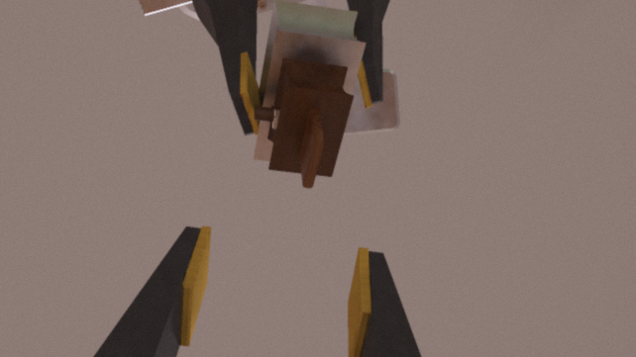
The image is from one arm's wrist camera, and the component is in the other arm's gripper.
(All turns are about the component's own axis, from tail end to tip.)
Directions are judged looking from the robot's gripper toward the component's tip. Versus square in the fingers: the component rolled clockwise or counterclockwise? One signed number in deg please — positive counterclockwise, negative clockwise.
25
